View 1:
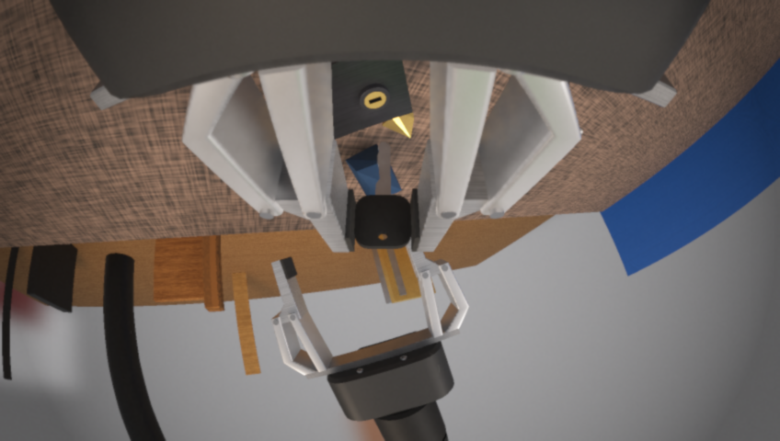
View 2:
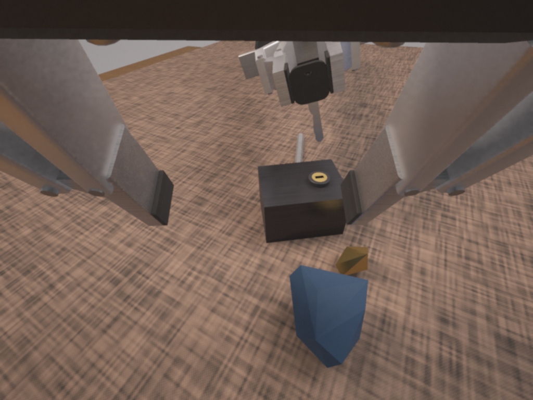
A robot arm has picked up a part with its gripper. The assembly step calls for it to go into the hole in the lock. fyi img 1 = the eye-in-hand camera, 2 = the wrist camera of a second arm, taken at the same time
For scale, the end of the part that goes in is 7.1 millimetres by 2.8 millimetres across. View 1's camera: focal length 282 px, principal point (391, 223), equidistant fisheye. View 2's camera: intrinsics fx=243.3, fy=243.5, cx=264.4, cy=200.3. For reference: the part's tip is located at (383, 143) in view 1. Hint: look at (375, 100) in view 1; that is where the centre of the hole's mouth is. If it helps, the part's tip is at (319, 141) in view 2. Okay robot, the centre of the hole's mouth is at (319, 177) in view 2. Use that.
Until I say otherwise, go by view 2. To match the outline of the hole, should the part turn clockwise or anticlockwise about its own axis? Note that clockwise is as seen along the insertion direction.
Anticlockwise
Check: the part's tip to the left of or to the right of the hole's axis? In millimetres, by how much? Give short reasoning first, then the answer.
Tip at (319, 141), hole at (319, 177)
Gap along the axis ≈ 35.1 mm
Pushed straight in, it lands at (314, 176)
Its miss has a component of 4.5 px to the left
Scale that way ≈ 1.16 px/mm
Offset = 4.5 / 1.16 = 3.9 mm
=> Left, 3.9 mm
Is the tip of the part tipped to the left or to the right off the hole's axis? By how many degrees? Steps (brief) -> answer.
Tip at (319, 141)
50 mm back along its center line: (308, 74)
If it were straight, that would be at (328, 71)
The difference has a component of 19.7 px to the left
At about 1.57 px/mm, that's 19.7 / 1.57 = 12.5 mm
Its rear end leans asin(12.5 / 50) = 14° that way, so its tip points to the right
=> Right, 14 deg
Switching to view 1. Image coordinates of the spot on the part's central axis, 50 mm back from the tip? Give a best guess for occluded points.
(382, 233)
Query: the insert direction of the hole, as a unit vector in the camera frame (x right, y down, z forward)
[-0.26, -0.88, 0.40]
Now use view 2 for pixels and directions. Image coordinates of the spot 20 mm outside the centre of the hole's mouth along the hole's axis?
(322, 157)
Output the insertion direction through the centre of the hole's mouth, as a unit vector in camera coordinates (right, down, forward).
[0.04, 0.73, 0.68]
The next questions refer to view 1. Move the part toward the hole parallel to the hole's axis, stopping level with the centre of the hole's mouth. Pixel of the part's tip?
(368, 101)
